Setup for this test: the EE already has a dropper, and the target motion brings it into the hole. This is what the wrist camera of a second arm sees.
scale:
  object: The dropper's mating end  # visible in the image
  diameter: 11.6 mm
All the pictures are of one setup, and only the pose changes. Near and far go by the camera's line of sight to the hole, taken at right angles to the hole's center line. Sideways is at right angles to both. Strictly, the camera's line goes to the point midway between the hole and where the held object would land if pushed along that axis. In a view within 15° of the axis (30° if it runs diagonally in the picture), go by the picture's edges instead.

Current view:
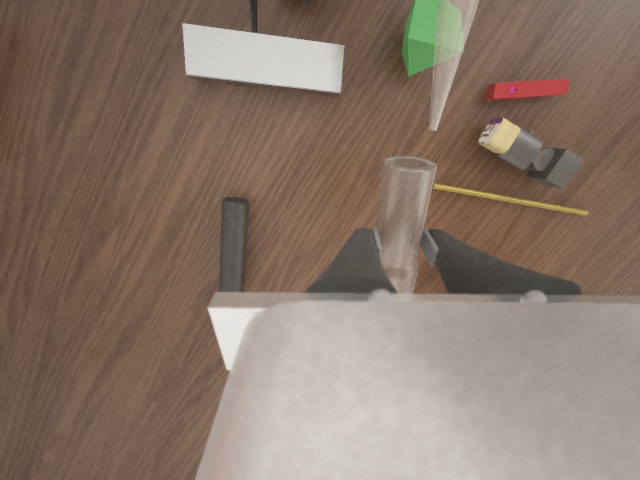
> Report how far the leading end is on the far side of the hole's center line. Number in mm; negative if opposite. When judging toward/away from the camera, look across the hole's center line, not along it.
-1

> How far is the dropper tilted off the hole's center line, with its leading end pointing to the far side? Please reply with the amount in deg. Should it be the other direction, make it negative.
-2

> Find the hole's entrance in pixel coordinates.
(409, 162)

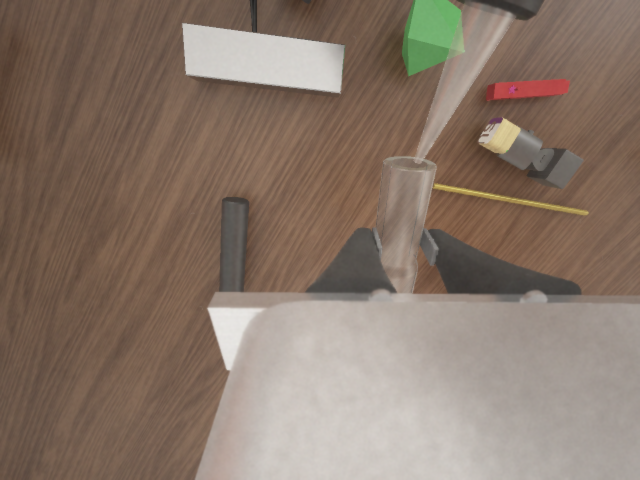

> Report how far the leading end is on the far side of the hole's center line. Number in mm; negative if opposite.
-10

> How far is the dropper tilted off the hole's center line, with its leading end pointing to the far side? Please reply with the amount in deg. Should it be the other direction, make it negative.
7

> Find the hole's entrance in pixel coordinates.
(409, 162)

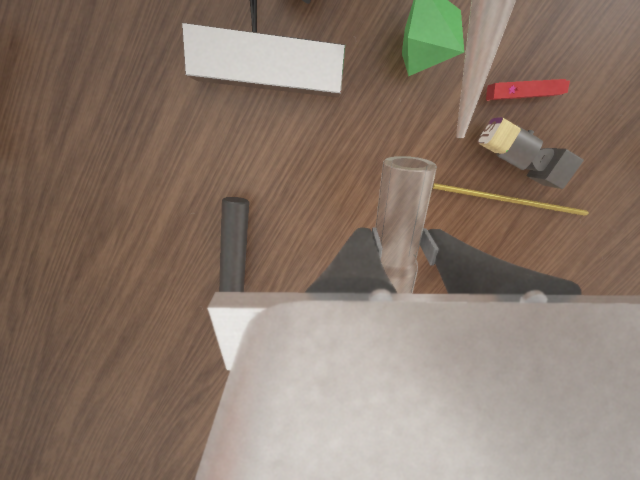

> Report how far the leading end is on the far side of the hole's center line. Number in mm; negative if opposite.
-1

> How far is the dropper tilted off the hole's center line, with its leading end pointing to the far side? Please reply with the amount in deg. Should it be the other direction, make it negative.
-6

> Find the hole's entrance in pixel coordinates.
(409, 162)

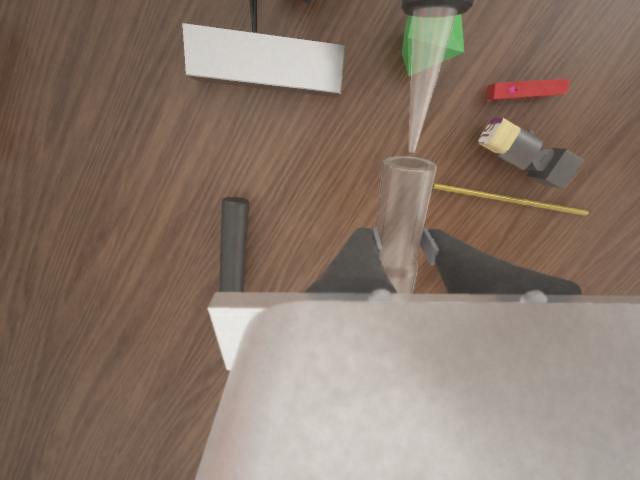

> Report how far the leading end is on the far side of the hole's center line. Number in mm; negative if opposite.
0

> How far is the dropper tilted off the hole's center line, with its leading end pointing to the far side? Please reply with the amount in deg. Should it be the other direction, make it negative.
0

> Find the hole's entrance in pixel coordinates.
(409, 162)

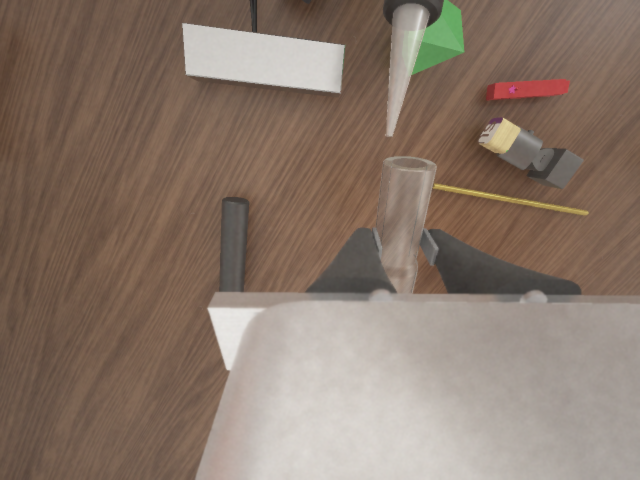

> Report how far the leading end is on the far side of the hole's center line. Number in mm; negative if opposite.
1

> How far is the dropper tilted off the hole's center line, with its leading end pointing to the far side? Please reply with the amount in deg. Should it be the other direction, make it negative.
-22

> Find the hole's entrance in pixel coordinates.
(409, 162)

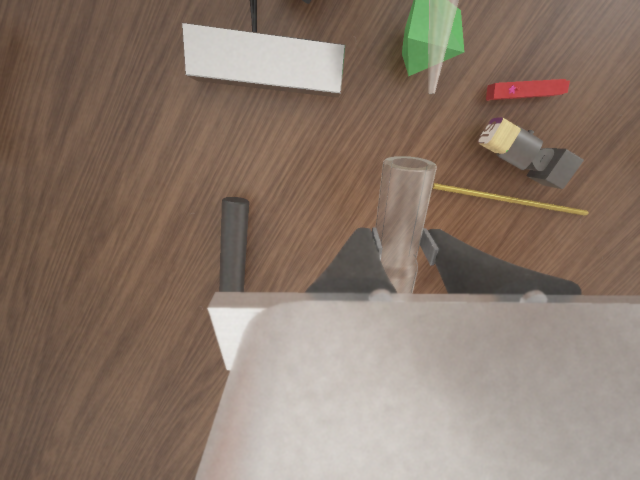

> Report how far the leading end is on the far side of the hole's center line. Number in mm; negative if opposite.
11

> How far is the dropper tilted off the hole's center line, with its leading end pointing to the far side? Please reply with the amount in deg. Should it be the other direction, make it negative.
5

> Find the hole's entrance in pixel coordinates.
(409, 162)

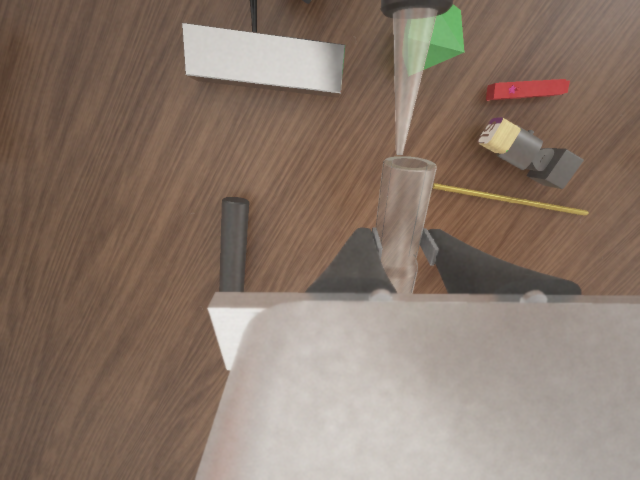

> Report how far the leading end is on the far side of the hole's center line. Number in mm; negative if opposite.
-3

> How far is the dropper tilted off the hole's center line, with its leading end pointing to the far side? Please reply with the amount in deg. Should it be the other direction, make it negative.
0

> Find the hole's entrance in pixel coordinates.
(409, 162)

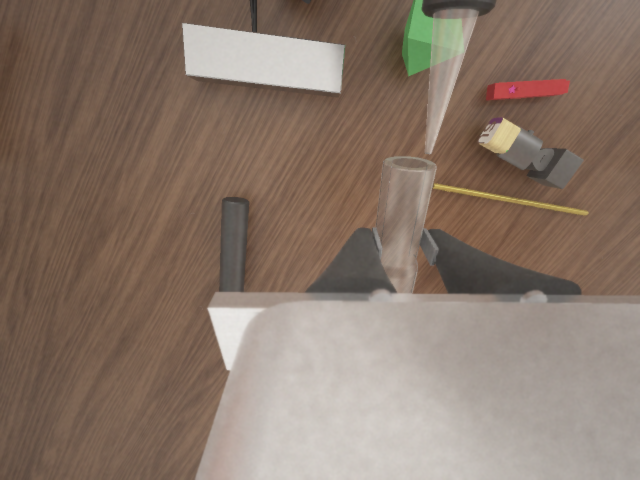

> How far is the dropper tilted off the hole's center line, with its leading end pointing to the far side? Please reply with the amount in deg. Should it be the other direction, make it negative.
0

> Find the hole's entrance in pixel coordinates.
(409, 162)
